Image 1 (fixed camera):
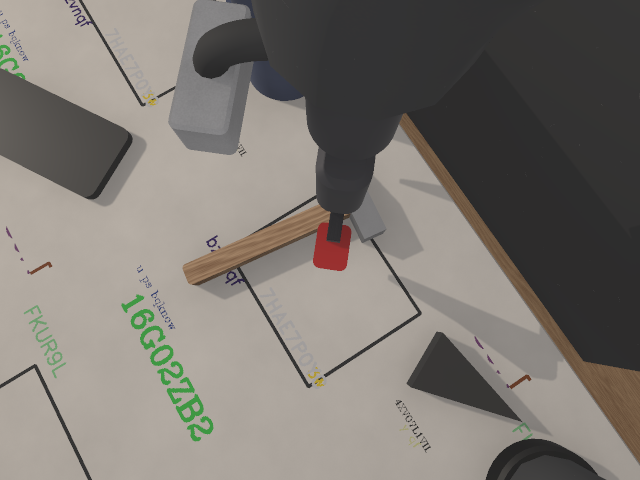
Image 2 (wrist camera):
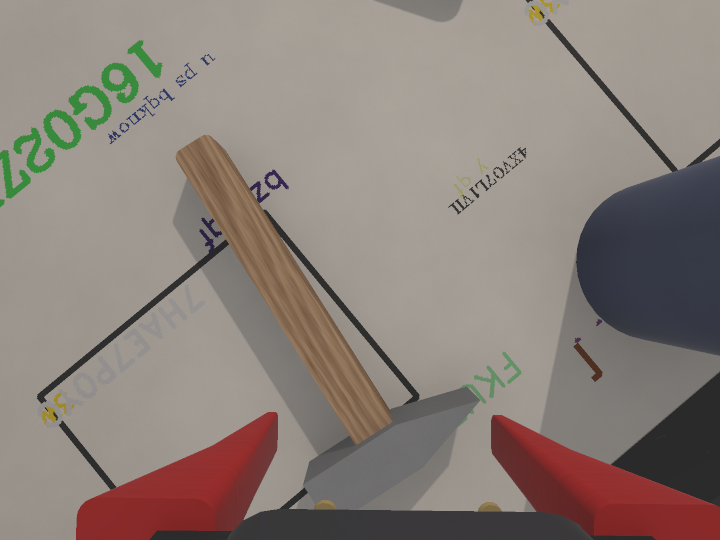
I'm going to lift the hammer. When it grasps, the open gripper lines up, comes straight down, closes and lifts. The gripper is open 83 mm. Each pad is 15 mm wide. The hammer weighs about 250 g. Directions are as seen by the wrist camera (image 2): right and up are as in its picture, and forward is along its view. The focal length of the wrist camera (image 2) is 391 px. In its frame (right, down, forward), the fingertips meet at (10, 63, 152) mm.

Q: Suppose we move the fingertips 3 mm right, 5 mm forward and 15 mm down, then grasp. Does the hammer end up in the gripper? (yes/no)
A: no
